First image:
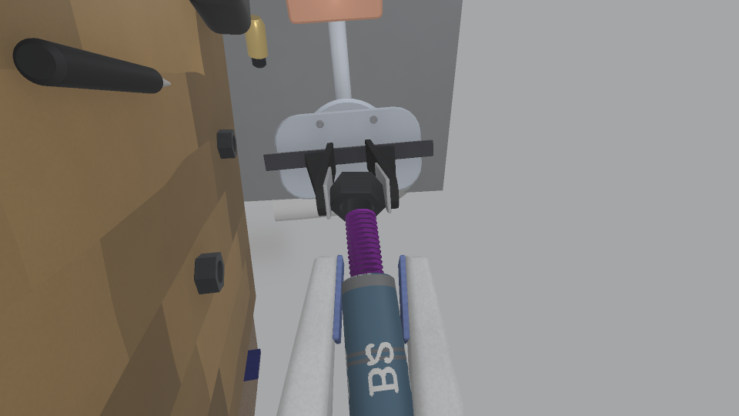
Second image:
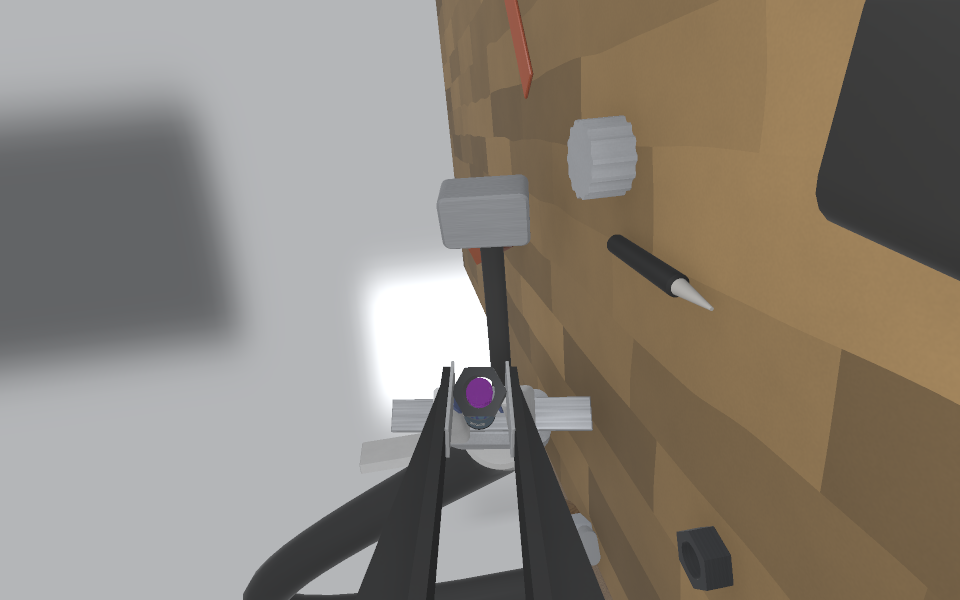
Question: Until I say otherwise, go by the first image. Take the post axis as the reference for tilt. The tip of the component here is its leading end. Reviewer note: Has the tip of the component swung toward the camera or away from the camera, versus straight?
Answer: The tip has swung 6° toward the camera.

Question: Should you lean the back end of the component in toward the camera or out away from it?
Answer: toward

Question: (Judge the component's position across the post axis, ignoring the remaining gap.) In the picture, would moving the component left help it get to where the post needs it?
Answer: No

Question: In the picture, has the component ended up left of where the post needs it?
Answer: Yes

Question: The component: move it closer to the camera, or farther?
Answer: Closer

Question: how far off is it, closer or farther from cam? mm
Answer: farther, 1 mm

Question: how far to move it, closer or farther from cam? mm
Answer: closer, 1 mm

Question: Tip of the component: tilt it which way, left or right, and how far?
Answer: 6° to the right
